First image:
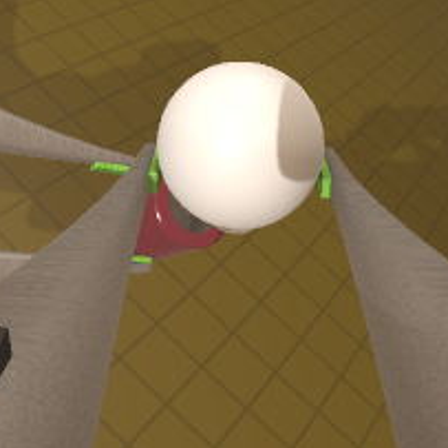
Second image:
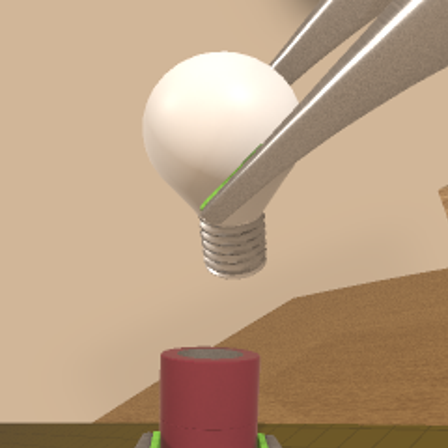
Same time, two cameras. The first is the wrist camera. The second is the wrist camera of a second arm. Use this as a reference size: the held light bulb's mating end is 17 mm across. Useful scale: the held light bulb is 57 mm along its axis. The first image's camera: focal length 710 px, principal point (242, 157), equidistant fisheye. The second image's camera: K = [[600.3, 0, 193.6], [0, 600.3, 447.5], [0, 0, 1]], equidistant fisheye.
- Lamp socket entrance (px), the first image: (194, 203)
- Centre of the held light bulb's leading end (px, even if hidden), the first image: (235, 205)
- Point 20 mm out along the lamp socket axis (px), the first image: (232, 189)
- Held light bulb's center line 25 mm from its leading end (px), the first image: (238, 169)
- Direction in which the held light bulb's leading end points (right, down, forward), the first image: [-0.04, 0.41, 0.91]
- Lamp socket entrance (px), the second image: (210, 353)
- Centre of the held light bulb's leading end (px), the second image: (235, 262)
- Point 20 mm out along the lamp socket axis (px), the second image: (211, 281)
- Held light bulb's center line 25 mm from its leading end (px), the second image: (228, 179)
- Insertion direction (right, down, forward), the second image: [-0.02, 0.95, 0.30]
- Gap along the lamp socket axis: 25.4 mm
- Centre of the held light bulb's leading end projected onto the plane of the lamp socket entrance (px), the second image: (233, 355)
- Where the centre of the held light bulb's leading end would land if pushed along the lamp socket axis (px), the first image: (186, 222)
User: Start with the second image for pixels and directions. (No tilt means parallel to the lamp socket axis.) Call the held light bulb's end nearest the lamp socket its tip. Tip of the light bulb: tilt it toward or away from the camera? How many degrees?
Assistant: Toward, 34.0°
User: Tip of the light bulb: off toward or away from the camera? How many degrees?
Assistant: Away, 34.0°
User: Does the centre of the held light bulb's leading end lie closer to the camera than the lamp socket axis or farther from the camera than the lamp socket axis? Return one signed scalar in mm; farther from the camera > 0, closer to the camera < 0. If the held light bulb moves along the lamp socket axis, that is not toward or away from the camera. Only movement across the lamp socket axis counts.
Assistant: -2.7
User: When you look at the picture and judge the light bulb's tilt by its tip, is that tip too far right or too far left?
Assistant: The tip is too far right.
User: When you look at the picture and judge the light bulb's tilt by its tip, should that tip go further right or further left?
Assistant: The tip should go further left.
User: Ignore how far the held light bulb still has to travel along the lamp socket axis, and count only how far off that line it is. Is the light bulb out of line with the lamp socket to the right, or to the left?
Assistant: right
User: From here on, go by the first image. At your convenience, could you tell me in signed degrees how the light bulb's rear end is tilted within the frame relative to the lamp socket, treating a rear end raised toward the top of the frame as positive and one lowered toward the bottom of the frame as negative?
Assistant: +19.0°
